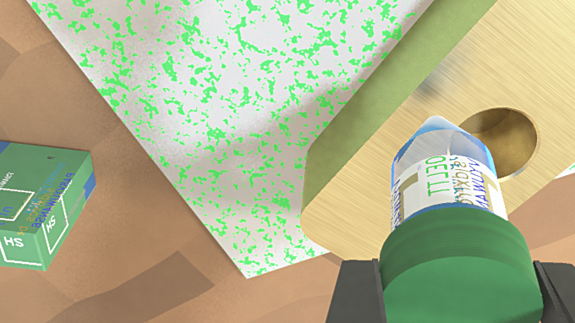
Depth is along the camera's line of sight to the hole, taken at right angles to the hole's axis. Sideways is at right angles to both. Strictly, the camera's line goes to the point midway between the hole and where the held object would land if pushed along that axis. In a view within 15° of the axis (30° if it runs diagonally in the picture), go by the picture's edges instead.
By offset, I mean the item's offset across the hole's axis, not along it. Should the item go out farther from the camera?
Yes
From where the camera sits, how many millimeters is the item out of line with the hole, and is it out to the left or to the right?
12.1 mm, to the left
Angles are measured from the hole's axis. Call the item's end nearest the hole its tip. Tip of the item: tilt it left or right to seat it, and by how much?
Left by 4°
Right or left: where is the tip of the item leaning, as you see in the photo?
right
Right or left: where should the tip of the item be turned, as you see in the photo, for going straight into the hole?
left
